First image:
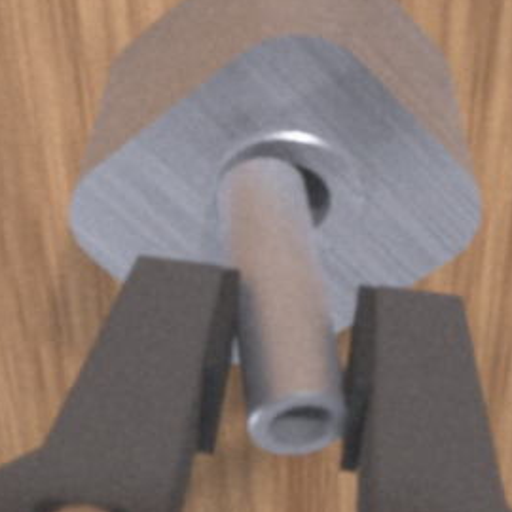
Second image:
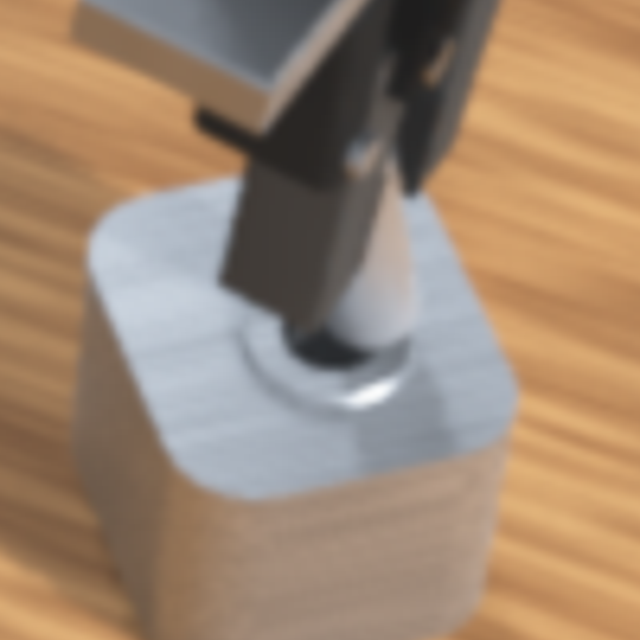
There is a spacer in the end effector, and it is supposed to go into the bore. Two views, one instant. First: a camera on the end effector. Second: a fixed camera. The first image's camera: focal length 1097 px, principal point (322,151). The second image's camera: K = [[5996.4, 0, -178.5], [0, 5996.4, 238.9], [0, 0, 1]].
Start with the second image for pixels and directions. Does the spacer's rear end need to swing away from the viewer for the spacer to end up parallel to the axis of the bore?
Yes
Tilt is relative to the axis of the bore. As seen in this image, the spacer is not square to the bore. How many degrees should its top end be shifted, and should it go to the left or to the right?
11 degrees, to the right
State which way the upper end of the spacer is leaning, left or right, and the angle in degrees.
Left, 11 degrees
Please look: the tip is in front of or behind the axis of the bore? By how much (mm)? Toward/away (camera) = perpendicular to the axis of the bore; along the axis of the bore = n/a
1.8 mm behind
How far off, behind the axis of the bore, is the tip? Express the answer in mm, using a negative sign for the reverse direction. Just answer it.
1.8
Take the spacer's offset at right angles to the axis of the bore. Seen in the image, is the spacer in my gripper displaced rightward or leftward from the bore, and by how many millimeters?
Rightward, 3.8 mm
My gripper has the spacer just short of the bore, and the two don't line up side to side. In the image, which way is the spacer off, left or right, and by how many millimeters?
Right, 3.8 mm
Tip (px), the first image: (260,190)
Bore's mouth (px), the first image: (285,201)
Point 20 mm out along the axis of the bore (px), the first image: (283,319)
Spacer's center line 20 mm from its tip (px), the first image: (285,332)
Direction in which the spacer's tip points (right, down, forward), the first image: [-0.16, -0.66, 0.73]
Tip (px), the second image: (371,309)
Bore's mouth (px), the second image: (330,332)
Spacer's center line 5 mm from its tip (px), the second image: (366,280)
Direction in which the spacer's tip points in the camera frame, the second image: [0.17, 0.59, 0.79]
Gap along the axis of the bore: 2.4 mm
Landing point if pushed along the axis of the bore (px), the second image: (369,324)
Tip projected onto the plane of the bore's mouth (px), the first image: (261,178)
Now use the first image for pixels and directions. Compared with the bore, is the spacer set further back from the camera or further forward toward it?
Further forward
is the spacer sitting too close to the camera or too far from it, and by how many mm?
too close to the camera, 3.1 mm
